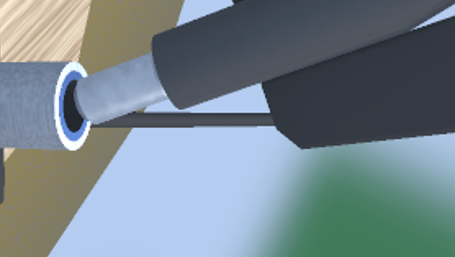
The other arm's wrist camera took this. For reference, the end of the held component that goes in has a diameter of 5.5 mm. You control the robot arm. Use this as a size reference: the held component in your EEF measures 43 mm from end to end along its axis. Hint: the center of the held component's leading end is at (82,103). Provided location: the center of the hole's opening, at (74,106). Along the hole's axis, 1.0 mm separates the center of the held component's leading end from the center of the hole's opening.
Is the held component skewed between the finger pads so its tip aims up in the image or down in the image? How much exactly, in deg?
0°

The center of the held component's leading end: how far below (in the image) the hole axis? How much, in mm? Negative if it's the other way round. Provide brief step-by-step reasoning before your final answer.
Tip at (82,103), hole at (74,106)
Gap along the axis ≈ 1.0 mm
Pushed straight in, it lands at (74,103)
Its miss has a component of 2.4 px up in the image
Scale that way ≈ 8.74 px/mm
Offset = 2.4 / 8.74 = 0.3 mm
So: -0.3

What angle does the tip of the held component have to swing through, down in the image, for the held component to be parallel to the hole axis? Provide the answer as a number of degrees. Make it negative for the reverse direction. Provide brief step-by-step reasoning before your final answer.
Tip at (82,103)
30 mm back along its center line: (336,11)
If it were straight, that would be at (350,107)
The difference has a component of 96.2 px up in the image
At about 9.78 px/mm, that's 96.2 / 9.78 = 9.8 mm
Its back end leans asin(9.8 / 30) = 19° that way, so its tip points down in the image
So: -19
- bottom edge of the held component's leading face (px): (87,119)
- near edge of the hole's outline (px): (62,105)
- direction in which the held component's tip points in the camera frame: [-0.90, 0.31, 0.31]
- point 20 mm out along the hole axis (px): (245,108)
